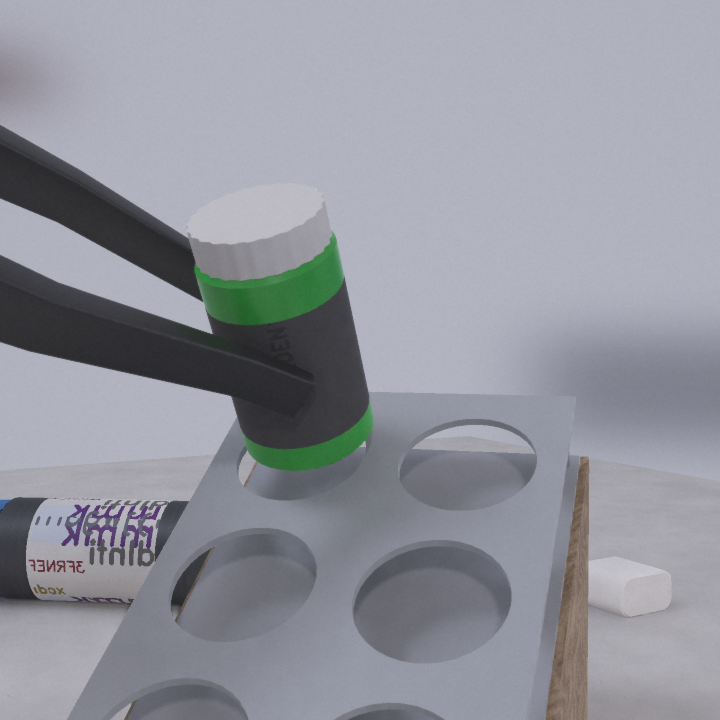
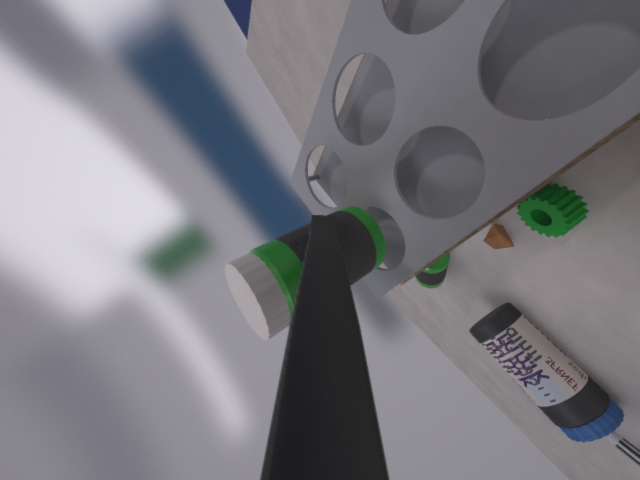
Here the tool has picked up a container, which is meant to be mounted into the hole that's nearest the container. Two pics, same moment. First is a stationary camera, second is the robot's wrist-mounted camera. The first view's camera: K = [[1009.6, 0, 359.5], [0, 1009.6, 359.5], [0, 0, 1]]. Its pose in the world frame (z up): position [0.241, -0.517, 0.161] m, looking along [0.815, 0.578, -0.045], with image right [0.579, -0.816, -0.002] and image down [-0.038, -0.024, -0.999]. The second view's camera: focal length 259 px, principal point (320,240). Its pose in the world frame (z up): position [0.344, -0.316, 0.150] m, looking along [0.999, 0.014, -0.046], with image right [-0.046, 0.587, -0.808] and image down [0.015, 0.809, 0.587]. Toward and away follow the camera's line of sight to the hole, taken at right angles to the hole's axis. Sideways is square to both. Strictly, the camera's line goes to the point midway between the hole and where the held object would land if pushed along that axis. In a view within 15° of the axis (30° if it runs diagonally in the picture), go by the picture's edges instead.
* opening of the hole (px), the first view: (300,455)
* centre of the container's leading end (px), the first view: (310,433)
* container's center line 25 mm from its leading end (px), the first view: (295,374)
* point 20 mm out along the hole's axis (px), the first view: (289,411)
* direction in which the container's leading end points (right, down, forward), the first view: [0.17, 0.84, 0.52]
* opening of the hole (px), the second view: (375,239)
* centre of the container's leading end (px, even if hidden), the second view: (359,237)
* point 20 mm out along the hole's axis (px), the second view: (355,250)
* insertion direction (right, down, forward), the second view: [0.75, -0.35, 0.56]
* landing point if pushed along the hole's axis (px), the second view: (369,232)
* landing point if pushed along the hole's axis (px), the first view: (316,456)
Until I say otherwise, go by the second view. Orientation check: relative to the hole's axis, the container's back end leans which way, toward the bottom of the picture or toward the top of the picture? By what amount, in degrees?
1° down
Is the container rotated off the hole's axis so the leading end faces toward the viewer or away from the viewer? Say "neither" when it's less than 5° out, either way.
neither
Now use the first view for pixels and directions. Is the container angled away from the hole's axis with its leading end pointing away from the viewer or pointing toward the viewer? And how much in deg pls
2° toward
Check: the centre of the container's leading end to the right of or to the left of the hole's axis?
right
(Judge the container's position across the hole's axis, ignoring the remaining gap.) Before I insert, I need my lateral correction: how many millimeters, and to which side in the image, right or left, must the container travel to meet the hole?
5.2 mm, left
